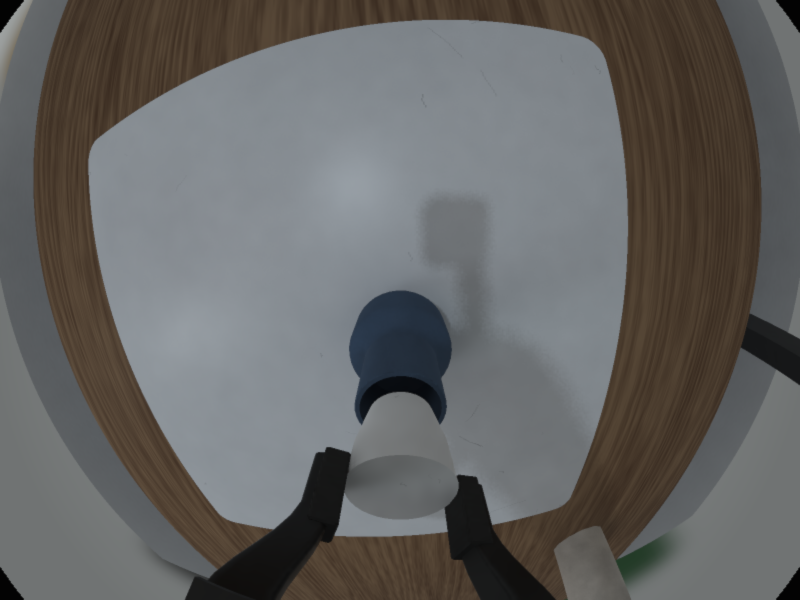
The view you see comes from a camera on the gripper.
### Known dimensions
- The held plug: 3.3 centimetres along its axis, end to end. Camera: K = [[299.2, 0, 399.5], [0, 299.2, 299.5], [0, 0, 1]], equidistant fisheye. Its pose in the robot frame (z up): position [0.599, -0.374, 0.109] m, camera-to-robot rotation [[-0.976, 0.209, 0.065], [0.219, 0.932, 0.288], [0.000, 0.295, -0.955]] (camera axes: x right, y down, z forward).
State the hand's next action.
It's lined up and straight, so push it straight in.
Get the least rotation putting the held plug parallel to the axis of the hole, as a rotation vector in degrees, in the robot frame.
[0, 0, 0]
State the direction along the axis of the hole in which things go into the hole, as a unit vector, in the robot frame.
[0.00, 0.00, -1.00]
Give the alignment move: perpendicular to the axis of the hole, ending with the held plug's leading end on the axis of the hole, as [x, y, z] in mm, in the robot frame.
[0.0, 0.0, 0.0]
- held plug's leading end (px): (400, 417)
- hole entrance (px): (400, 410)
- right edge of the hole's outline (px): (441, 409)
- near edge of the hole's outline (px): (400, 376)
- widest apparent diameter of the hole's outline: 82 px
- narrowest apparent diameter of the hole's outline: 63 px
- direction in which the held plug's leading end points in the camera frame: [0.00, -0.30, 0.96]
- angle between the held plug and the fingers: 0°
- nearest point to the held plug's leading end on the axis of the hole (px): (400, 417)
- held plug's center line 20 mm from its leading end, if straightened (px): (400, 458)
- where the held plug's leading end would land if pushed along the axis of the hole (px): (400, 410)
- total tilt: 0°
